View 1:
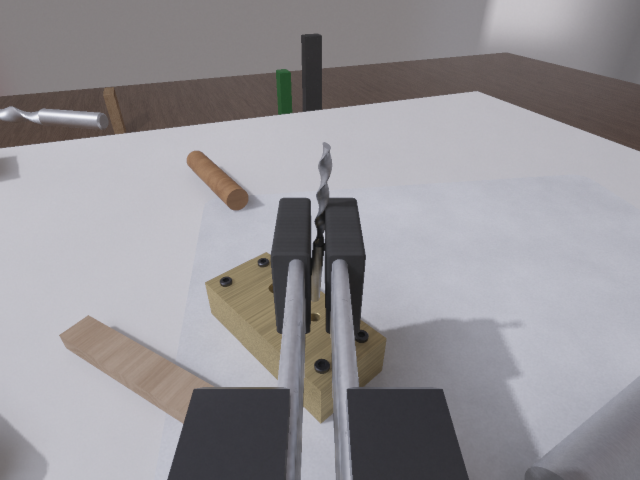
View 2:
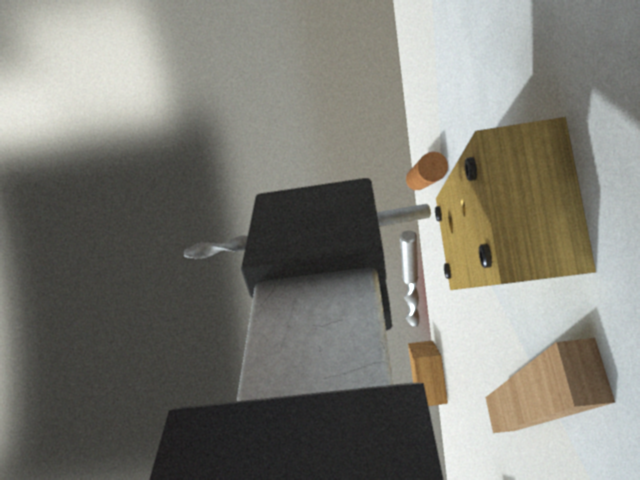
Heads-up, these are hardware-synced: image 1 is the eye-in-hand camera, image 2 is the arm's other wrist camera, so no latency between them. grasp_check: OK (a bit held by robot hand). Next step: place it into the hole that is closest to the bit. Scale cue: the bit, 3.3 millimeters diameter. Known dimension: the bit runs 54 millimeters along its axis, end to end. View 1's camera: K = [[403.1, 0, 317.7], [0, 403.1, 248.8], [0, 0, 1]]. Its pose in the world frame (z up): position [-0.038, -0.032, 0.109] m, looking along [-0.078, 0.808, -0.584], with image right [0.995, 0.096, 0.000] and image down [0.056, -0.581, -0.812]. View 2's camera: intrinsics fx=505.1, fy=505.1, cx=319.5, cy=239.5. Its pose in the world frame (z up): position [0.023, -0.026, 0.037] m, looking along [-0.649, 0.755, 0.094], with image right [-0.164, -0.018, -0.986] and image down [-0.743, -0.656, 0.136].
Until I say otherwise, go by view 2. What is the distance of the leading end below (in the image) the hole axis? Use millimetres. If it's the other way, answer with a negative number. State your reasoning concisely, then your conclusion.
Leading end at (429, 210), hole at (463, 207)
Gap along the axis ≈ 7.2 mm
Pushed straight in, it lands at (462, 205)
Its miss has a component of 2.2 px toward the top of the picture
Scale that way ≈ 4.61 px/mm
Offset = 2.2 / 4.61 = 0.5 mm
Answer: -0.5
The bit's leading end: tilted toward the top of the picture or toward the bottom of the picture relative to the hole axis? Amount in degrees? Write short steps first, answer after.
Leading end at (429, 210)
50 mm back along its center line: (201, 250)
If it were straight, that would be at (209, 241)
The difference has a component of 7.6 px toward the bottom of the picture
At about 4.53 px/mm, that's 7.6 / 4.53 = 1.7 mm
Its tail end leans asin(1.7 / 50) = 2° that way, so its leading end points toward the top of the picture
Answer: Up, 2 degrees
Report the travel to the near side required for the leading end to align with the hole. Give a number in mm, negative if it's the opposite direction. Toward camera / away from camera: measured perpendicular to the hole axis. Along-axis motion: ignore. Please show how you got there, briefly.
View 2: leading end at (429, 210), hole at (463, 207)
View 1: leading end at (314, 298), hole at (314, 317)
Let g be the gap along the axis, d the offset away from view 2's camera, and s the offset downward in view 2
s ≈ -0.5 mm
In view 2 it looks 7.2 mm out along the axis: 0.98 g + 0.19 d = 7.2
In view 1 it looks -0.1 mm across the axis (right is positive): -0.55 d - 0.84 s = -0.1
Solving: g = 7.2 mm, d = 0.9 mm
Answer: 0.9
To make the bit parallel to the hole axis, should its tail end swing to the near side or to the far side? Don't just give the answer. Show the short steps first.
If it were straight, the bit would be seen about 83° from end-on
It's seen about 74° from end-on
Its tail end leans 83 - 74 = 9° to the near side, so its leading end points to the far side
Answer: Far side
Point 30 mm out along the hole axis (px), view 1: (314, 240)
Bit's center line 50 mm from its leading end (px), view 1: (325, 159)
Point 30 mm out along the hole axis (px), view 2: (326, 227)
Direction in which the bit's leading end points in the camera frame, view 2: [0.98, -0.17, 0.06]
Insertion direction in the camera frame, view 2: [0.99, -0.14, -0.09]
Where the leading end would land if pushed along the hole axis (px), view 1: (314, 314)
